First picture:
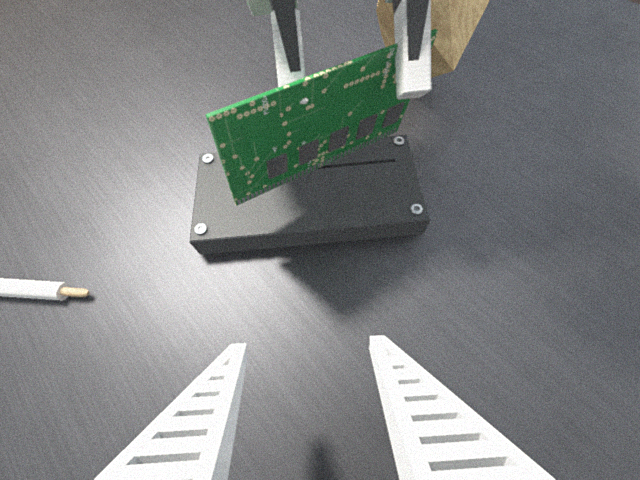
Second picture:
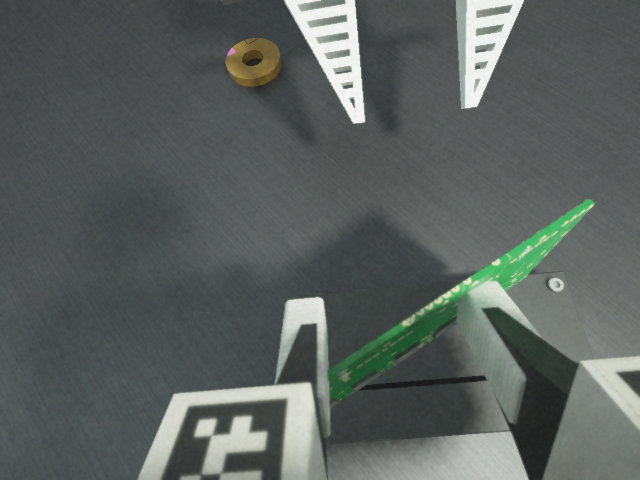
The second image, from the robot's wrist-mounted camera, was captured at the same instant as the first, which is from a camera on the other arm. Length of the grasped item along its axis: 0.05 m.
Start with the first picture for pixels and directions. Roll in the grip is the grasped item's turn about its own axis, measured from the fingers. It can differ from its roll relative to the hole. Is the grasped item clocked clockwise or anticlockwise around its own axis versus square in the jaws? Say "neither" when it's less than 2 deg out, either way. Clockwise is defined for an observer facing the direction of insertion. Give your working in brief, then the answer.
Across its leading end, its midline runs from (239, 202) to (392, 132)
Square in the fingers, that would run from (230, 167) to (407, 163)
So it's rolled about 26° anticlockwise
=> Anticlockwise
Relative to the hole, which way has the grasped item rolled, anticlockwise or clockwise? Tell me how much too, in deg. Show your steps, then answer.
Across its leading end, its midline runs from (239, 202) to (392, 132)
Matched to the hole, that would run from (230, 167) to (407, 163)
So it's rolled about 27° anticlockwise
=> Anticlockwise, 27 deg
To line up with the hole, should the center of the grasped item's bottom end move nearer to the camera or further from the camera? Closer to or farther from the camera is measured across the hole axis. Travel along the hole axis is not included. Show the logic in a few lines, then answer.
Leading end at (321, 165), hole at (312, 167)
Gap along the axis ≈ 14.8 mm
Pushed straight in, it lands at (322, 185)
Its miss has a component of 18.4 px nearer to the camera
Scale that way ≈ 1.61 px/mm
Offset = 18.4 / 1.61 = 11.4 mm
=> Further
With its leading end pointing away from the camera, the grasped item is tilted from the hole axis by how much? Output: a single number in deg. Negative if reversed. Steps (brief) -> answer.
Leading end at (321, 165)
50 mm back along its center line: (334, 67)
If it were straight, that would be at (314, 59)
The difference has a component of 8.9 px nearer to the camera
At about 2.05 px/mm, that's 8.9 / 2.05 = 4.3 mm
Its back end leans asin(4.3 / 50) = 5° that way, so its leading end points further from the camera
=> 5
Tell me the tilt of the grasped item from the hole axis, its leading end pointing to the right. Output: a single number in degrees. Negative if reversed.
-7
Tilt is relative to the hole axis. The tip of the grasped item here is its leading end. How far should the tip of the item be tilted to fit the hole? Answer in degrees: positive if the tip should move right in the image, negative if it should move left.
+7°
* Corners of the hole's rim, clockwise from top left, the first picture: (232, 173), (392, 159), (392, 162), (232, 176)
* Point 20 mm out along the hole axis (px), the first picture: (309, 138)
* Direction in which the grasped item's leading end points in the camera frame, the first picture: [-0.07, 0.39, 0.92]
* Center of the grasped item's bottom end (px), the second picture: (417, 346)
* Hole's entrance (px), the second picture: (428, 382)
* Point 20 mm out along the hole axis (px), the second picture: (441, 383)
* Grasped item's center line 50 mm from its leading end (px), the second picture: (429, 307)
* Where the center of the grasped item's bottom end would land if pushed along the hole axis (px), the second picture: (410, 350)
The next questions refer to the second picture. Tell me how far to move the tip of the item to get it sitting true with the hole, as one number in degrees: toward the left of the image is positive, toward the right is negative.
7°
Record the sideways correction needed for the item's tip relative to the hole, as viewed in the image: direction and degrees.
Left, 7°
